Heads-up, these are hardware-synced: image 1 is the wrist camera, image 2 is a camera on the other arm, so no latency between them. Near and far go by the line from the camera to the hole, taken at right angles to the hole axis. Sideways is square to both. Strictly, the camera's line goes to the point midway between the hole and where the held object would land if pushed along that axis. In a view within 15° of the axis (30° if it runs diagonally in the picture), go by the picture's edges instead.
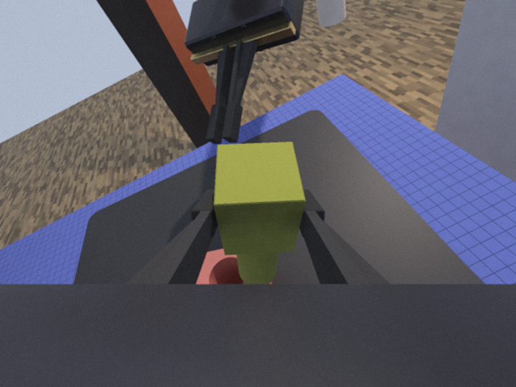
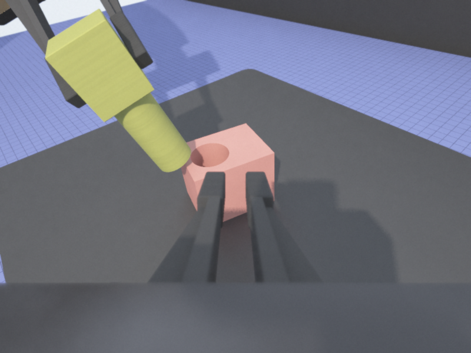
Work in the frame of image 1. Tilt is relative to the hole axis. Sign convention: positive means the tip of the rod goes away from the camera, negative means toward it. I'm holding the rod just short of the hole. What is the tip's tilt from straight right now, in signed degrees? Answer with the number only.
13

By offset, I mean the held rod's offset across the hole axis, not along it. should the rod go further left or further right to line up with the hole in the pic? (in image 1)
further left

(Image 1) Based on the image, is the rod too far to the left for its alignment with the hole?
No

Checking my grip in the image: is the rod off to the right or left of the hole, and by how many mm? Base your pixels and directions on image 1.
Right, 20.7 mm

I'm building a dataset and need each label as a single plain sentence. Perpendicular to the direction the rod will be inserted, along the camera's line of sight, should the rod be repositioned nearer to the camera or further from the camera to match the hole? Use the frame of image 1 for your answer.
It should be repositioned further from the camera.

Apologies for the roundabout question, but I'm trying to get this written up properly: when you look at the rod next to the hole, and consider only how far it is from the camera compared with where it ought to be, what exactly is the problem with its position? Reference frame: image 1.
It's too close to the camera

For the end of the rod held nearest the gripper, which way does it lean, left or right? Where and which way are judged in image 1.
right
